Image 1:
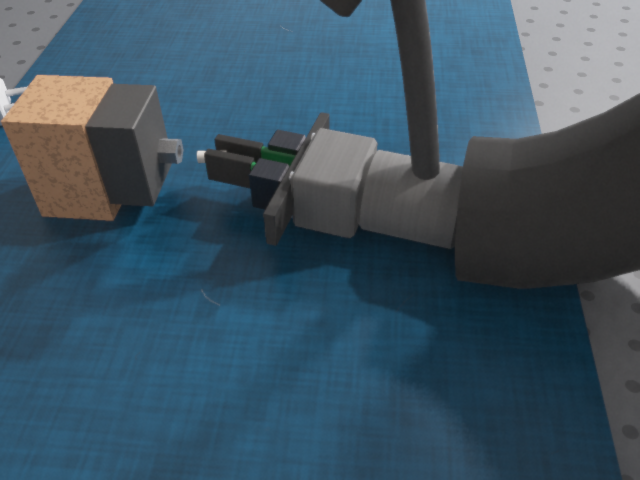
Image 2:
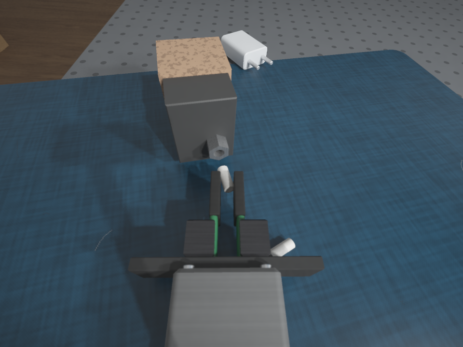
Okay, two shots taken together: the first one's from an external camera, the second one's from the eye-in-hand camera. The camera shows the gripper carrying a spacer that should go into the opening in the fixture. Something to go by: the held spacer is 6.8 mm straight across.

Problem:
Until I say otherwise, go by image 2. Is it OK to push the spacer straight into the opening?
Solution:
Not yet. Swing the spacer's rear end 4.2 deg left, pivoting on its leading end. Move the spacer 3.4 mm towards the camera. Then push it straight in.

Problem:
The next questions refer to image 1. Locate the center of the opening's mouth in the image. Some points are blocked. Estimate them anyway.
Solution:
(179,151)

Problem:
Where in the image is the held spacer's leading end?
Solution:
(198,157)

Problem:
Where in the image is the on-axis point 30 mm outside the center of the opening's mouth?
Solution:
(232,154)

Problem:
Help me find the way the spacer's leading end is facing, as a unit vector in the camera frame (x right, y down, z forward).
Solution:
[-1.00, 0.01, 0.07]

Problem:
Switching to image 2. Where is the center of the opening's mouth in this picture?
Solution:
(219,153)

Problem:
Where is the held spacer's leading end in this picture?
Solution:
(222,169)

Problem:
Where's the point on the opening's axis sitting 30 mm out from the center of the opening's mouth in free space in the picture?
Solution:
(228,192)

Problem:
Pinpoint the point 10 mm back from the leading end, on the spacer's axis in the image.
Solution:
(226,181)

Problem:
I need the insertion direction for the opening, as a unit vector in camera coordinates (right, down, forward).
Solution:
[-0.22, -0.81, 0.54]

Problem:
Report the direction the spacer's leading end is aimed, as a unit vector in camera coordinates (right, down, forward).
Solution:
[-0.29, -0.78, 0.56]

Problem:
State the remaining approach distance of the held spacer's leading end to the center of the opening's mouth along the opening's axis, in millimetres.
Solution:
10.4 mm

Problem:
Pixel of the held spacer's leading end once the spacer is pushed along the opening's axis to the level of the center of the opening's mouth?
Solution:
(219,156)

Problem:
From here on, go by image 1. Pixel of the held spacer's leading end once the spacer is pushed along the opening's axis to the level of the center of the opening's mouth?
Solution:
(180,156)
